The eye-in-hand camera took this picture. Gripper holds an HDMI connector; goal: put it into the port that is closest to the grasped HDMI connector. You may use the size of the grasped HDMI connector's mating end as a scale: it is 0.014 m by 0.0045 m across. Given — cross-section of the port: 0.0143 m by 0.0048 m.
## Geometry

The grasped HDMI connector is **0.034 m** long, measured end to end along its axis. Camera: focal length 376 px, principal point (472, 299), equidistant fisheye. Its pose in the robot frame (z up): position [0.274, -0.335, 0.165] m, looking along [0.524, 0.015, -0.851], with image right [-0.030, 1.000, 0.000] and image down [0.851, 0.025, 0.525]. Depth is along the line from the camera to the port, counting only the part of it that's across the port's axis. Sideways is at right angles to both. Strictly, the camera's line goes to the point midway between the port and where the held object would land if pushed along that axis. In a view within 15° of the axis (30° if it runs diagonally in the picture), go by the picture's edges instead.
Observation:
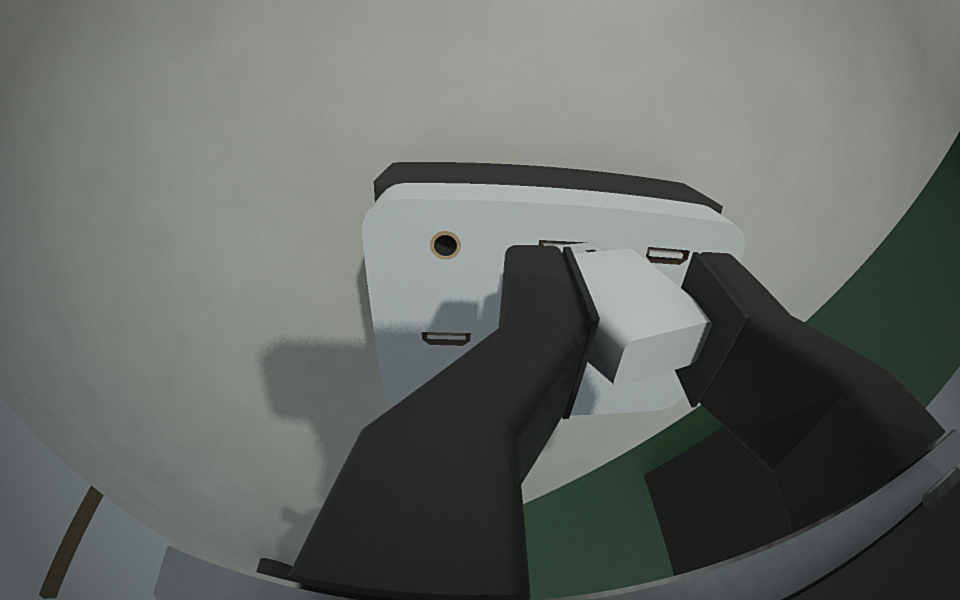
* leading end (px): (567, 253)
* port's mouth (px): (565, 249)
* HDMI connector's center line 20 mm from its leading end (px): (618, 303)
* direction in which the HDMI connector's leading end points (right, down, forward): [-0.25, -0.52, 0.81]
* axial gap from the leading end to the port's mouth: 15.3 mm
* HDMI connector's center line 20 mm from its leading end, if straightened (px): (593, 303)
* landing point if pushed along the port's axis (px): (553, 227)
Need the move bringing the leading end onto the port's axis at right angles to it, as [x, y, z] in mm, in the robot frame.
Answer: [5.8, 3.7, 0.0]
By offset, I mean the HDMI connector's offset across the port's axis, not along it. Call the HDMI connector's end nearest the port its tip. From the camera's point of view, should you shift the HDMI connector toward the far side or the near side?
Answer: The far side
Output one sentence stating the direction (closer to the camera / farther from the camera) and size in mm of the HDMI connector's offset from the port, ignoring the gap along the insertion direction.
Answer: The HDMI connector is 6.9 mm closer to the camera.
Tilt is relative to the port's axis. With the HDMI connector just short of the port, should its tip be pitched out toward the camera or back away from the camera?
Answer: Back away from the camera
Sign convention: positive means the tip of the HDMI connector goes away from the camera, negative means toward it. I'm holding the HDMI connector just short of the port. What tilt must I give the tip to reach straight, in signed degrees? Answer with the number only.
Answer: 8.6
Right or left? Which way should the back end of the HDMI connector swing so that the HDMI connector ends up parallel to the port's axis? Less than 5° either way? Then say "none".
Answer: left
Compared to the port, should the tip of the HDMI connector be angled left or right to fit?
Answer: Right.
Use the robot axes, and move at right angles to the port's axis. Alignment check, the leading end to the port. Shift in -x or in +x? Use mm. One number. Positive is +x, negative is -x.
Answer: 5.8
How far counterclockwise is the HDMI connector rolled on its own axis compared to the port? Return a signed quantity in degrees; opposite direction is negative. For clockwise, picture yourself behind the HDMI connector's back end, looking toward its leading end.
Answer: 1.7
